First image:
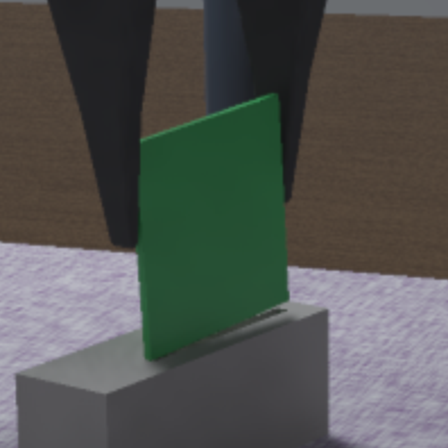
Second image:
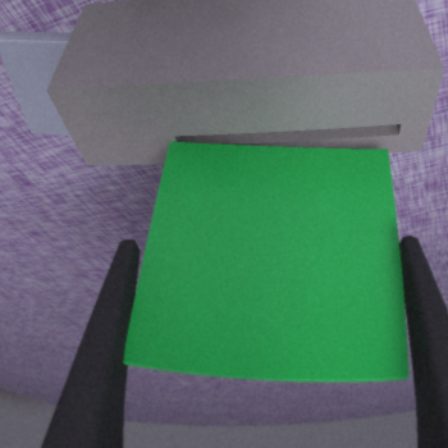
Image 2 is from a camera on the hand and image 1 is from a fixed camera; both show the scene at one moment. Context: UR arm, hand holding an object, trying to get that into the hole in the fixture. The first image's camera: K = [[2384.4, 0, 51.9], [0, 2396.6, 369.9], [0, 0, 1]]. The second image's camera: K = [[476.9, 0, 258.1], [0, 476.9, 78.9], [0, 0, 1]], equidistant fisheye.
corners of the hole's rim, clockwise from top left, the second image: (174, 136), (401, 124), (399, 134), (177, 146)
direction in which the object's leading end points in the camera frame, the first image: [0.08, 0.94, 0.34]
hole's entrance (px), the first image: (218, 333)
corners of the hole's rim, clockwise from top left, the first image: (143, 358), (276, 307), (288, 310), (155, 360)
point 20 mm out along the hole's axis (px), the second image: (291, 207)

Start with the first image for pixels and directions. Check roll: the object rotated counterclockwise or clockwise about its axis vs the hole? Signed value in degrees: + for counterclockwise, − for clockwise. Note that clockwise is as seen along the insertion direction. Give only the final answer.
-3
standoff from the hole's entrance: 0.0019 m
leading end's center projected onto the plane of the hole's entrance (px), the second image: (278, 142)
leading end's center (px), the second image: (278, 148)
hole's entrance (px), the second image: (288, 136)

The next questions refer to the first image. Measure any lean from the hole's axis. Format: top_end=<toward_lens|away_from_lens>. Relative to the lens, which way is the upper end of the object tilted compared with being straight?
top_end=toward_lens

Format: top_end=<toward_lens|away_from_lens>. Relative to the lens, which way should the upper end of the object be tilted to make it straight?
top_end=away_from_lens

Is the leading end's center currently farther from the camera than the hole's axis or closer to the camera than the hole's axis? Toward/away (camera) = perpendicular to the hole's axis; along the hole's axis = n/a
closer
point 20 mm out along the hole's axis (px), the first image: (216, 257)
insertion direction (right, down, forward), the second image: [0.00, -0.69, 0.72]
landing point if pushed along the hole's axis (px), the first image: (219, 337)
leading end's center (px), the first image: (219, 329)
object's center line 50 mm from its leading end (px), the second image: (266, 355)
